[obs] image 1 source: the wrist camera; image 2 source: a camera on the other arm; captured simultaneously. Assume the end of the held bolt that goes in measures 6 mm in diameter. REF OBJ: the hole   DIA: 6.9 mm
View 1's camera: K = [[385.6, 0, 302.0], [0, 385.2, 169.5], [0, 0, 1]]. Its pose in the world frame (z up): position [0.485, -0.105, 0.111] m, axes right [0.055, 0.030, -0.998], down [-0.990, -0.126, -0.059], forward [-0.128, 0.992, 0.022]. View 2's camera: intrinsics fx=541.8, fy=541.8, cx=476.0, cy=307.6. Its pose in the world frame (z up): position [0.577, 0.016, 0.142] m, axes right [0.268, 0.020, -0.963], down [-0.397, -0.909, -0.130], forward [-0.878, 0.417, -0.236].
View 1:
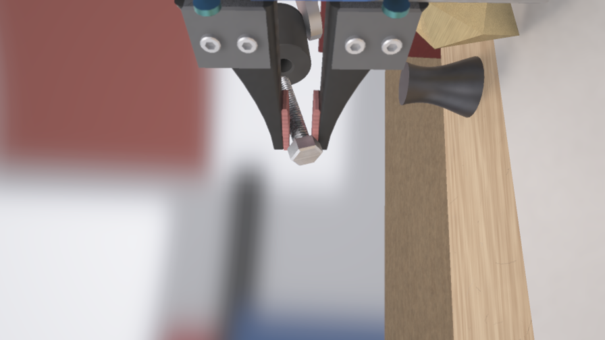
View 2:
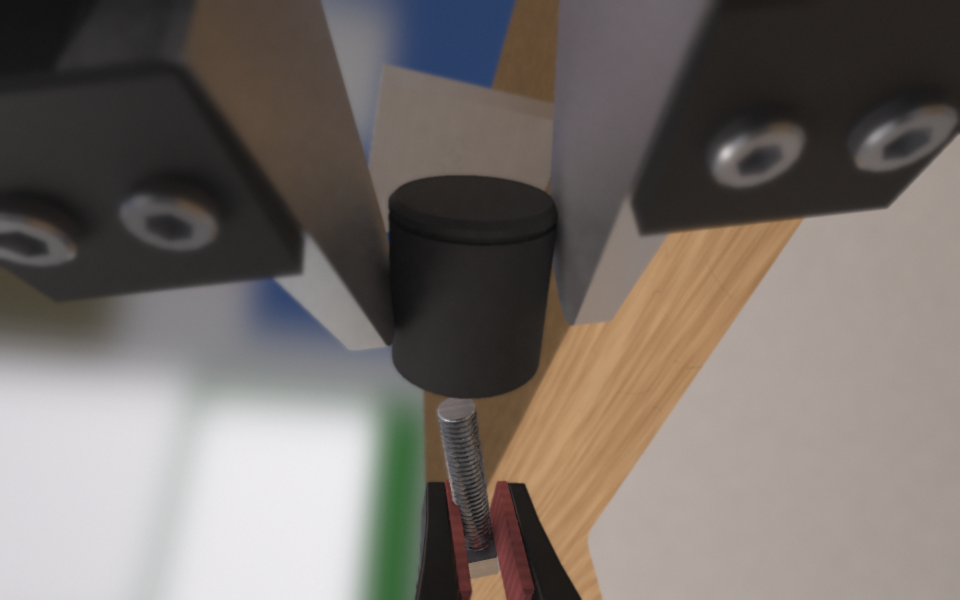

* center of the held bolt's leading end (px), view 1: (281, 81)
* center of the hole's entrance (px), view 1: (283, 67)
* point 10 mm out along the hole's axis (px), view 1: (285, 87)
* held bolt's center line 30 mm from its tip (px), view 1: (304, 147)
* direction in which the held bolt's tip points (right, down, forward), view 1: [-0.27, -0.82, 0.51]
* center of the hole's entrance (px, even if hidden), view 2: (465, 355)
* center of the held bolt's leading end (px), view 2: (456, 407)
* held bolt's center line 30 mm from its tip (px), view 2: (477, 541)
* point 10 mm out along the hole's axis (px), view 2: (463, 409)
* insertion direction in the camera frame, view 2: [0.05, -0.88, -0.47]
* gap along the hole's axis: 8 mm
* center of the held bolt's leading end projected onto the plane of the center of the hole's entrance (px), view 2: (458, 360)
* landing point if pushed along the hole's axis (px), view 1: (279, 65)
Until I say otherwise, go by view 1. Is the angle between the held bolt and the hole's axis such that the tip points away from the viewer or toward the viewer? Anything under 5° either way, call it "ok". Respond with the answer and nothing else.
ok
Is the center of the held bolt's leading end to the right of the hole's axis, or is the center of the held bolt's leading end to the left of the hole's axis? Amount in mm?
left, 1 mm
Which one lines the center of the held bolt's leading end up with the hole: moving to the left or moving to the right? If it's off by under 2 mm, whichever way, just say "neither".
neither
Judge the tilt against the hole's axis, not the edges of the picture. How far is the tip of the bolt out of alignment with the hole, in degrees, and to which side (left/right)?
9 degrees, left
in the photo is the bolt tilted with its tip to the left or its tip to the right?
left
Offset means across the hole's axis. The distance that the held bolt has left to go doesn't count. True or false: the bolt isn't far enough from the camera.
True
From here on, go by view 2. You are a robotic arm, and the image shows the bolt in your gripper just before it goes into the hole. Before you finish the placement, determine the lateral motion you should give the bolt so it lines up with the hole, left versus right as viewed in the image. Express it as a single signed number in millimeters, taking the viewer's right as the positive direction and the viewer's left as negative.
+1 mm
